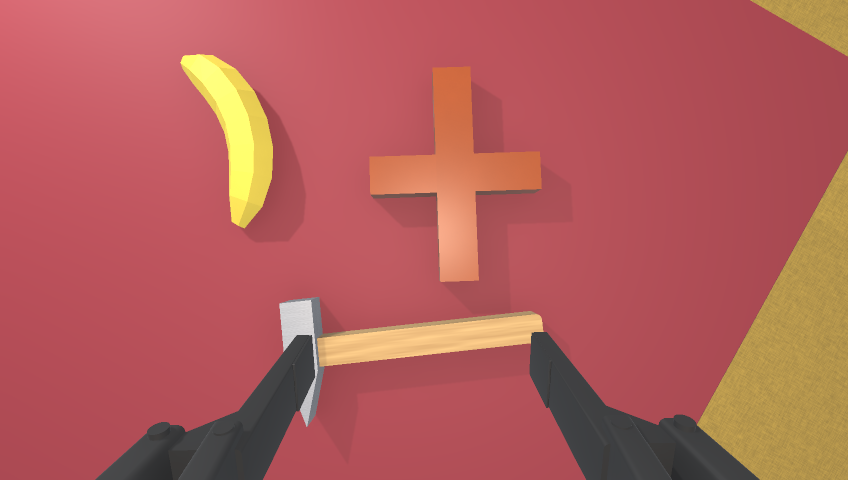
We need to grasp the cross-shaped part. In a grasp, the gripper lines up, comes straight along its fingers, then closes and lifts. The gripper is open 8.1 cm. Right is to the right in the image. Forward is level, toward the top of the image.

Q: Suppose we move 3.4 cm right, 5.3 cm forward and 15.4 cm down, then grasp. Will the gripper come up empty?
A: No

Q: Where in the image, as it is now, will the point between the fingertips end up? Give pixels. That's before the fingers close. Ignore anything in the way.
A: (465, 236)
